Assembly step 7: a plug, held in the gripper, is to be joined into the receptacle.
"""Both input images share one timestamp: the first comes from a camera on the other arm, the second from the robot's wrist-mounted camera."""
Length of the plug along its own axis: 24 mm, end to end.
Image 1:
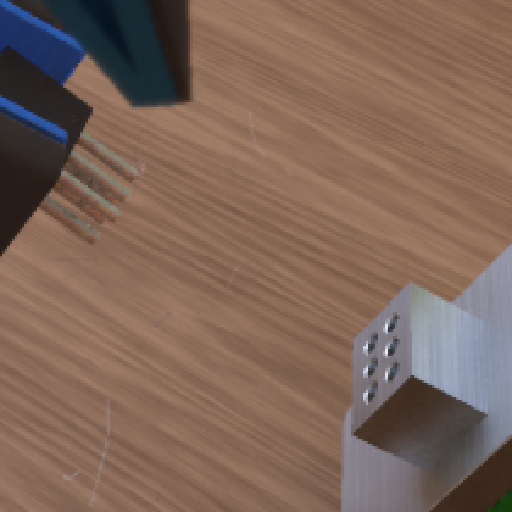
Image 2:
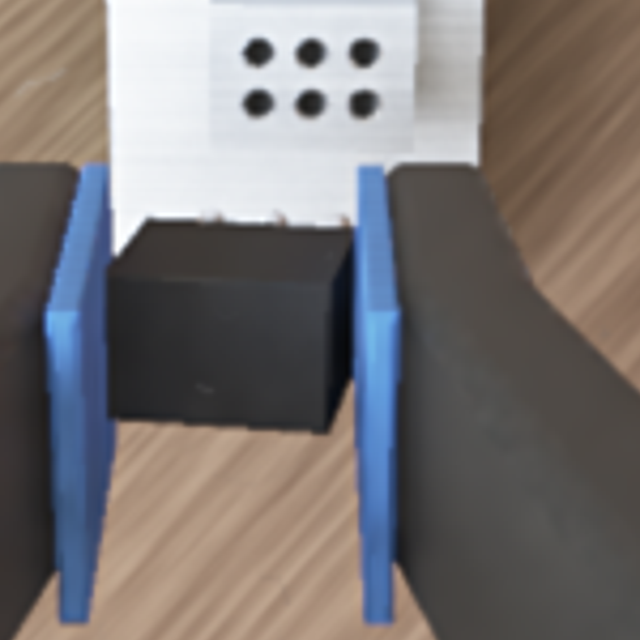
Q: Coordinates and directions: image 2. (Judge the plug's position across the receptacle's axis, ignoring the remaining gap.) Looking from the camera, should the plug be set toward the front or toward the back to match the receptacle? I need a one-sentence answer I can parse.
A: It should be set toward the front.
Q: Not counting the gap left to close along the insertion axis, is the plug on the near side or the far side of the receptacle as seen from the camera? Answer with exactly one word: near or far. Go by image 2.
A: far
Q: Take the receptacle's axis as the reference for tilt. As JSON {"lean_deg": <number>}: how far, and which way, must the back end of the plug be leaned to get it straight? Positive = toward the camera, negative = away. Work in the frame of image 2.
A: {"lean_deg": -3}
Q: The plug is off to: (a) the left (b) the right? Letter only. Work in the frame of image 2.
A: a
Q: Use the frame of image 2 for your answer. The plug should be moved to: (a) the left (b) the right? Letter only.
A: b
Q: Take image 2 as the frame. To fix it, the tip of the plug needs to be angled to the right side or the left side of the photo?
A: It needs to be angled to the left side.
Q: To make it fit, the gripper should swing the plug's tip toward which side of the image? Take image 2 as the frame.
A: Left
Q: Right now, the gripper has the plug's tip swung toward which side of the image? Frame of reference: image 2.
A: Right
